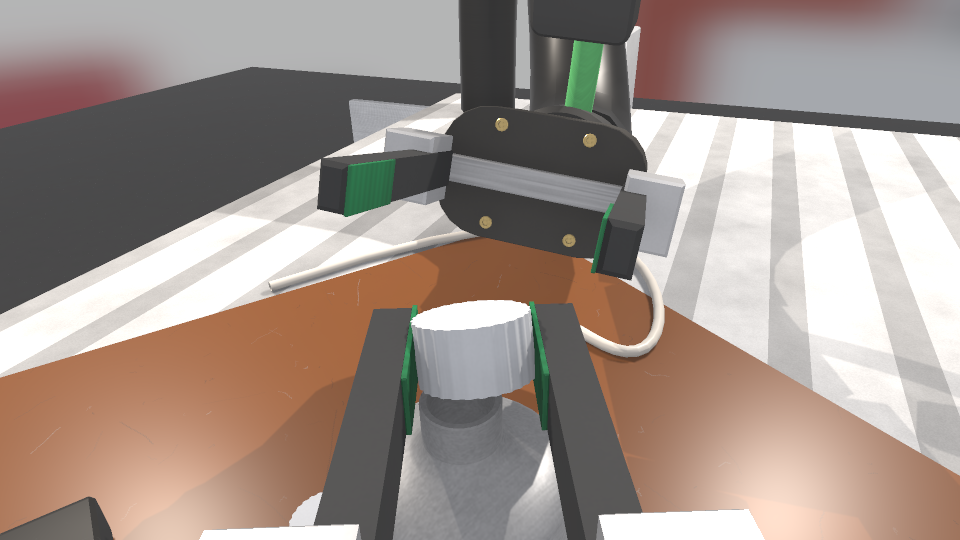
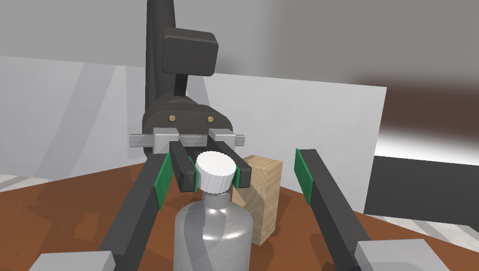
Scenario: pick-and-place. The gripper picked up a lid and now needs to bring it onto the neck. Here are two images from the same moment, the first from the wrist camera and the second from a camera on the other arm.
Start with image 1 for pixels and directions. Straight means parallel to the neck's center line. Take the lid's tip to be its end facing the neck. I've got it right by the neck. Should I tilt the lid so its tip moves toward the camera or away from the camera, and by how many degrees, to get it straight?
Tip away from the camera, 21°
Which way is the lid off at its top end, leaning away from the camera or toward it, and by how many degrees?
Away from the camera, 21°
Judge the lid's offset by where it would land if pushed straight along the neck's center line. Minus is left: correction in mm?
-3.8 mm
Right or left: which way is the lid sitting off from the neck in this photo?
right
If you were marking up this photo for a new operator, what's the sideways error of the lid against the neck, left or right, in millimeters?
Right, 3.8 mm
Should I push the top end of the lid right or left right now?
Right
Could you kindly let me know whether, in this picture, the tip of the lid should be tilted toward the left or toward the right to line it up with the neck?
The tip should be tilted toward the left.
